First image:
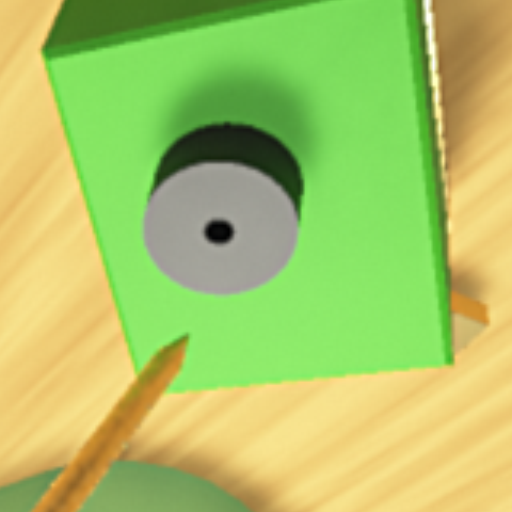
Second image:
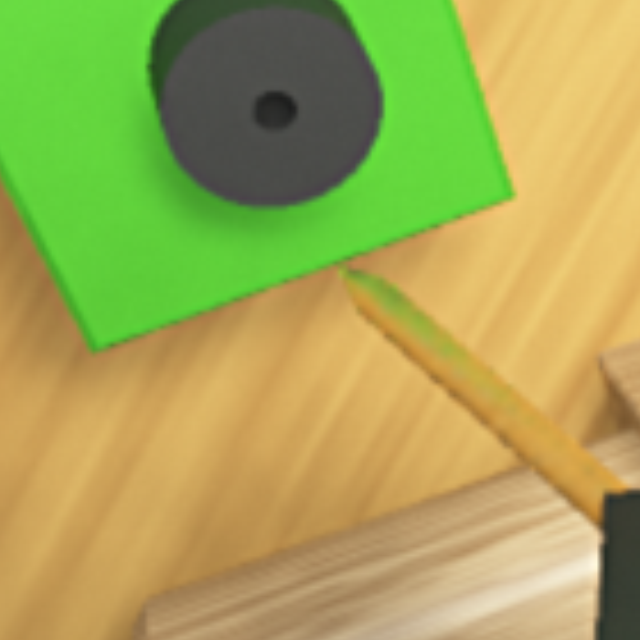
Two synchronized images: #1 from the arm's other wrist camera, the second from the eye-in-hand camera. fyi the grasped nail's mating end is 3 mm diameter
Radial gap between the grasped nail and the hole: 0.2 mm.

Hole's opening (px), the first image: (218, 231)
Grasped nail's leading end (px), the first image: (187, 335)
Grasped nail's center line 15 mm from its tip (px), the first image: (118, 427)
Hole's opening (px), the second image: (274, 110)
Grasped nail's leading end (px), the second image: (342, 268)
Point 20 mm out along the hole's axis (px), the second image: (322, 232)
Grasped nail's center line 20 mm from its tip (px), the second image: (498, 406)
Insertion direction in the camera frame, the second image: [-0.37, -0.52, 0.77]
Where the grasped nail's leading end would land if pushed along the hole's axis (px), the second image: (288, 134)
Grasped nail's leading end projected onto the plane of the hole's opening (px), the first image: (212, 214)

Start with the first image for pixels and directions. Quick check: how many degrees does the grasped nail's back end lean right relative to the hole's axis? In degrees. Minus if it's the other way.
-16.9

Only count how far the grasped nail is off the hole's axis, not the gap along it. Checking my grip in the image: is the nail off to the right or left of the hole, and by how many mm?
Left, 1 mm

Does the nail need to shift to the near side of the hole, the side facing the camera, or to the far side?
far

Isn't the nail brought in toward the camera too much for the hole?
Yes
